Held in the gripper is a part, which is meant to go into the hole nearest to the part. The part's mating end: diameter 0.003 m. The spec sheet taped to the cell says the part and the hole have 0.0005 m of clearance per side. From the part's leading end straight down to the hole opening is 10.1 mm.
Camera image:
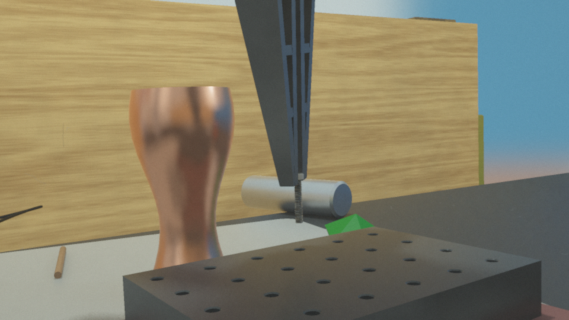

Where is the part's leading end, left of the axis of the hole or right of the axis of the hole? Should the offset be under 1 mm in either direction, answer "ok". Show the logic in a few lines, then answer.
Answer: Tip at (299, 222), hole at (299, 249)
Gap along the axis ≈ 10.1 mm
Pushed straight in, it lands at (300, 249)
Its miss has a component of 0.4 px right
Scale that way ≈ 2.66 px/mm
Offset = 0.4 / 2.66 = 0.2 mm
So: ok
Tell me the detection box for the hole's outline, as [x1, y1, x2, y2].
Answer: [294, 248, 304, 250]
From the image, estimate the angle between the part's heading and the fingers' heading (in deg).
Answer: 7°
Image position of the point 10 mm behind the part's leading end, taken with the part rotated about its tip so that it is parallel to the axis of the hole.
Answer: (298, 196)
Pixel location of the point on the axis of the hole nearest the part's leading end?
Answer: (298, 222)
